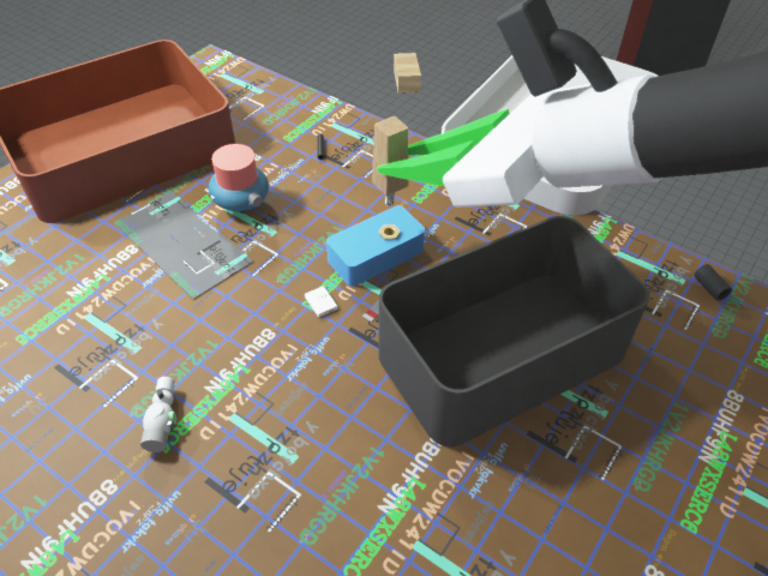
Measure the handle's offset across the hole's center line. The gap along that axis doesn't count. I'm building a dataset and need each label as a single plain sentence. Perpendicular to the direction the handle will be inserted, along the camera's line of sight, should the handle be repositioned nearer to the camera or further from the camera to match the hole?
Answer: It should be repositioned nearer to the camera.
